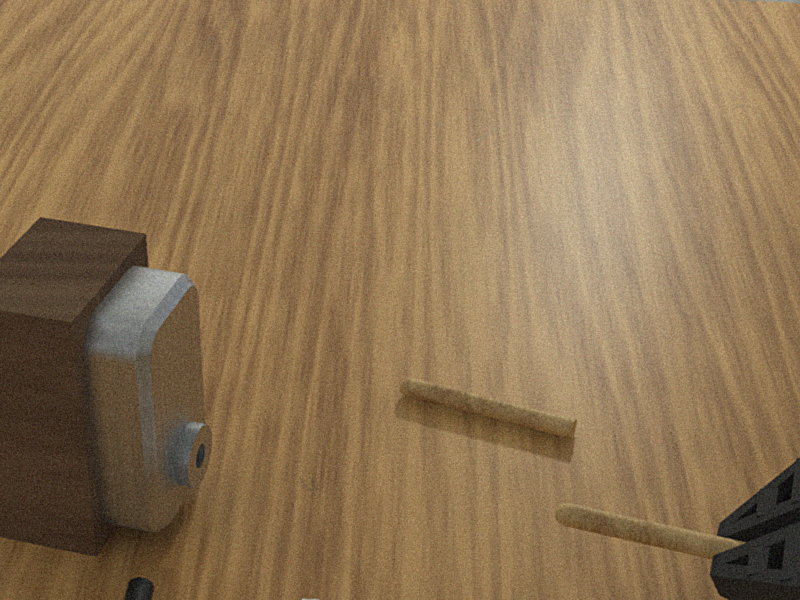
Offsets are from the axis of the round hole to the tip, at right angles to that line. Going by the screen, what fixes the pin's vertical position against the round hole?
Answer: Bring it lower

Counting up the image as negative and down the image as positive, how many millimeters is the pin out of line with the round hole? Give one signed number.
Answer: -1.9 mm

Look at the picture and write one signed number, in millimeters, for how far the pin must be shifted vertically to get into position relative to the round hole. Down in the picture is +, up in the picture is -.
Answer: +1.9 mm

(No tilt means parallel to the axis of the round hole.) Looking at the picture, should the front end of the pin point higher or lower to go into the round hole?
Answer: lower

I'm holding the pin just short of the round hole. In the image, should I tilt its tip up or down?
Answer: Down

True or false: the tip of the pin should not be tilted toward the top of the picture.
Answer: True

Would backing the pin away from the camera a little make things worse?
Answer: No

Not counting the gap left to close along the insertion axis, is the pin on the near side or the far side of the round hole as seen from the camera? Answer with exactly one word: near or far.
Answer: near

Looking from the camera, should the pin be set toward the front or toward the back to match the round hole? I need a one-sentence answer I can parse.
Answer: It should be set toward the back.
